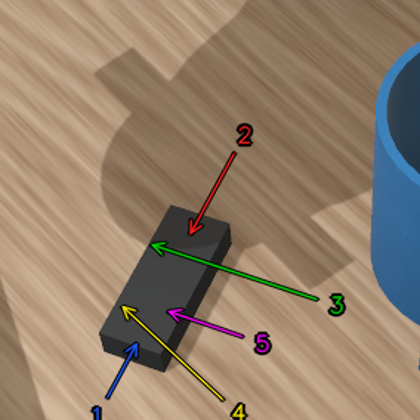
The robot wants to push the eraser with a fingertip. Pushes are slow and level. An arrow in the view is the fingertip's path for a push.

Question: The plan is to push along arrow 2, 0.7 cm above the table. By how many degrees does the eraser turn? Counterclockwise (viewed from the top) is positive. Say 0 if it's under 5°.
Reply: 0
